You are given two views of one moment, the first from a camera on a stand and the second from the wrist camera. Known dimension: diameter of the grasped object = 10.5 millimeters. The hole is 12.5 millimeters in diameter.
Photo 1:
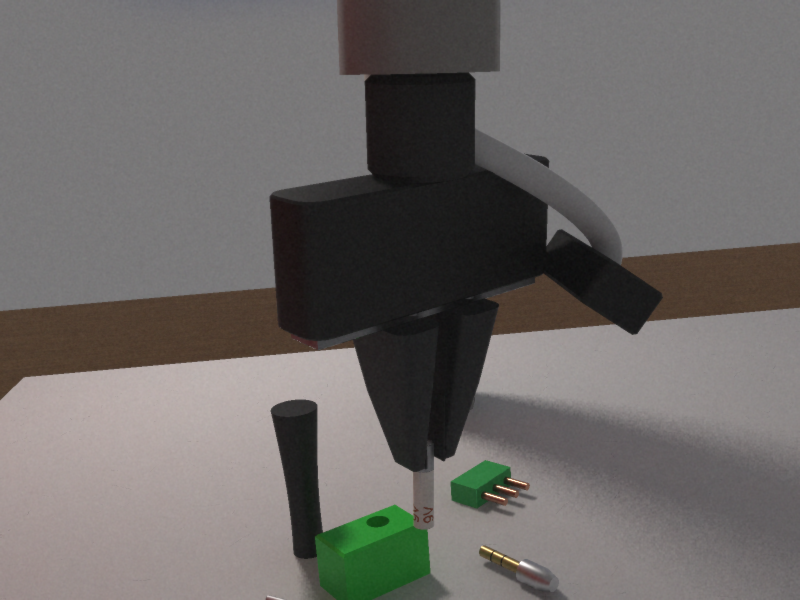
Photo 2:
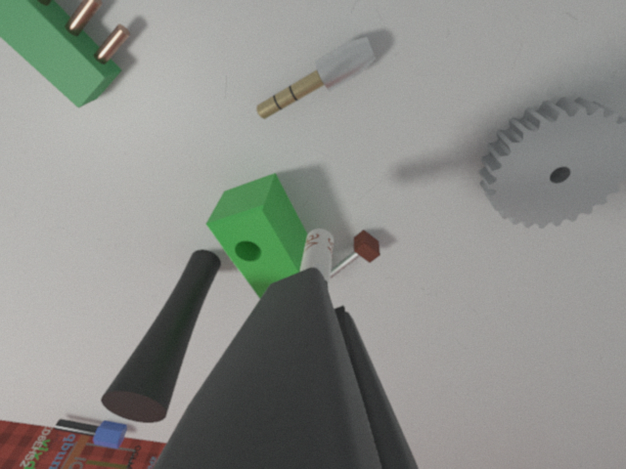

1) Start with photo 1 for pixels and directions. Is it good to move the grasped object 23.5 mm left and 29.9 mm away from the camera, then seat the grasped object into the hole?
No. Swing the grasped object's tail end 3° left and 2° toward the camera, pivoting on its tip. Then make that move, and push it straight in.

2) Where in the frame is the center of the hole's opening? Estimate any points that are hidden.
(377, 521)

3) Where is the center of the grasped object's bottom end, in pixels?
(423, 525)

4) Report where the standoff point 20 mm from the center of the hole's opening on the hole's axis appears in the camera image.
(374, 487)

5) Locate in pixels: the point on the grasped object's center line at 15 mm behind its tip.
(423, 497)

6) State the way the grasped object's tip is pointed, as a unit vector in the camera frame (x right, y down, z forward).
[0.01, 0.98, 0.22]

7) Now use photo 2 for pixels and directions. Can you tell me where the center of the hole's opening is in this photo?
(248, 251)

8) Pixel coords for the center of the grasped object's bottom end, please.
(320, 239)

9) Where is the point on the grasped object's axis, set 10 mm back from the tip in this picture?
(317, 254)

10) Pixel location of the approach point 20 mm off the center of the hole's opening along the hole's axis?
(237, 282)

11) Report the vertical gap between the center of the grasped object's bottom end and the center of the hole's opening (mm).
11.7

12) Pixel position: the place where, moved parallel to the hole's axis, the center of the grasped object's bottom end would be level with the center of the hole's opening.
(321, 222)

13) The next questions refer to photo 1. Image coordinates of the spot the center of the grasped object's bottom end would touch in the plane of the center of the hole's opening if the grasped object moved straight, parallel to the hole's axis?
(425, 546)
